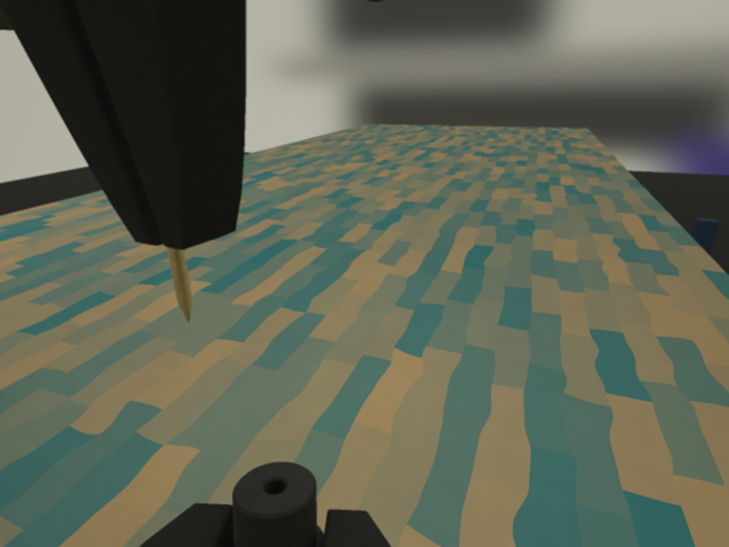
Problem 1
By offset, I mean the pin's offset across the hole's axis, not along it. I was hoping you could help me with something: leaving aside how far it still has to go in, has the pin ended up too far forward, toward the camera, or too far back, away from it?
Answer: back
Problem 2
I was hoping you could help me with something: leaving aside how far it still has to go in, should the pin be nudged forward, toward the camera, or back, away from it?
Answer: forward
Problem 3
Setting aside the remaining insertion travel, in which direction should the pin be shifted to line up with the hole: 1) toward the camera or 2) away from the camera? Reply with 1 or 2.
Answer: 1
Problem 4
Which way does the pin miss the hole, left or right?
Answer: left
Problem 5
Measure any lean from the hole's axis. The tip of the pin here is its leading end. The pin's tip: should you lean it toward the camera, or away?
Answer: away
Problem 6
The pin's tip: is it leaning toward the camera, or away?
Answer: toward
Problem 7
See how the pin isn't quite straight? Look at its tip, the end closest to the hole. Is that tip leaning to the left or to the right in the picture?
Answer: Right
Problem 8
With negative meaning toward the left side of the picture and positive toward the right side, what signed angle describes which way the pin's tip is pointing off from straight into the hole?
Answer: +6.3°
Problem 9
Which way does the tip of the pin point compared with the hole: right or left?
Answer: Right
